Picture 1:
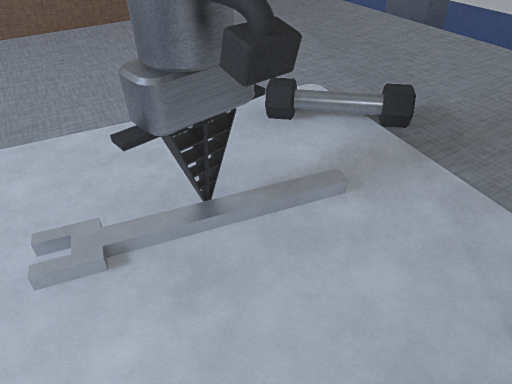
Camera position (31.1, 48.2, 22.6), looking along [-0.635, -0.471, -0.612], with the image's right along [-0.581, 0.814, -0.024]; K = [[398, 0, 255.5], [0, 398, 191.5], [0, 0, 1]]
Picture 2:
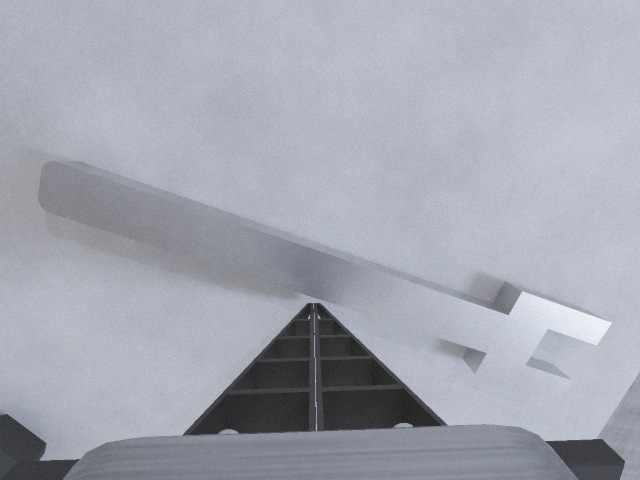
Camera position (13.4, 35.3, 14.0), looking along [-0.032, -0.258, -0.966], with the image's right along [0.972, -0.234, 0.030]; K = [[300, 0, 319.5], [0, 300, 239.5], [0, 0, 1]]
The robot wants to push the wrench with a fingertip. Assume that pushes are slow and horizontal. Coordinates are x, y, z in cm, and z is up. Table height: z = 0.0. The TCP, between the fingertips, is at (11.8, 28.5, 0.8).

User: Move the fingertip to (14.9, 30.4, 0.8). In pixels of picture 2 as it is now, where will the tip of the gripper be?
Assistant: (367, 257)

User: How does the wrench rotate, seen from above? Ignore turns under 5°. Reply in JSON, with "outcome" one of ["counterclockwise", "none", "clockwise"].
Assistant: {"outcome": "clockwise"}
